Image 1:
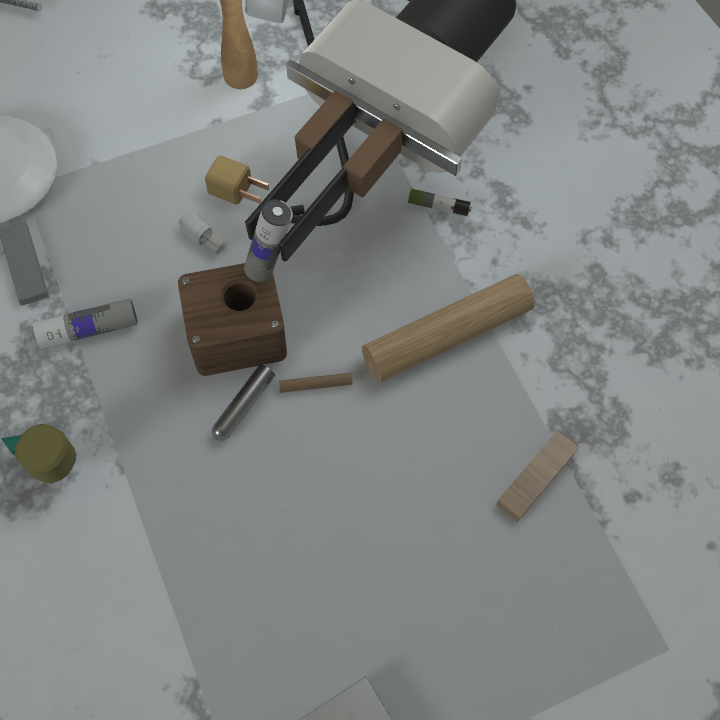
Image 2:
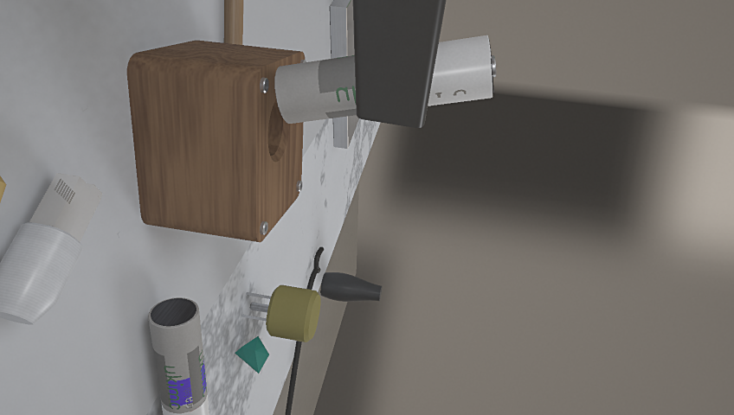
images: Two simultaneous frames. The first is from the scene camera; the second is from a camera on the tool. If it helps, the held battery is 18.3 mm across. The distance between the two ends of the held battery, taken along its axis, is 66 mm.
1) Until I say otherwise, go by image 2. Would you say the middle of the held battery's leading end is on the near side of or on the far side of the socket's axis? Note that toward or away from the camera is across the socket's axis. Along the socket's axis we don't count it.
near side
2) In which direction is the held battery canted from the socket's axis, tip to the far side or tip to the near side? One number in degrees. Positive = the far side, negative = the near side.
2
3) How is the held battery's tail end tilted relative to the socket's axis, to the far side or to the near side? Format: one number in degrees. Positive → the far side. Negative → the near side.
-2
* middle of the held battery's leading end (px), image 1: [258, 269]
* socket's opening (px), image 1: [239, 295]
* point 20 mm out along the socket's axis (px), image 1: [236, 279]
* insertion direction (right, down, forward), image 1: [-0.02, 0.43, 0.90]
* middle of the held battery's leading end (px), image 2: [284, 95]
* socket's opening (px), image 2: [279, 128]
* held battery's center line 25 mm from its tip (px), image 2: [360, 84]
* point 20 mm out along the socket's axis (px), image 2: [334, 135]
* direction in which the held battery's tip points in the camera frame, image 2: [-0.98, 0.09, 0.19]
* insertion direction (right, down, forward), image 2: [-0.98, -0.14, 0.13]
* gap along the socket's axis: 5.7 mm
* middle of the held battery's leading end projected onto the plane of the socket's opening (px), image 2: [267, 93]
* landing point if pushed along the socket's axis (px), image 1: [259, 274]
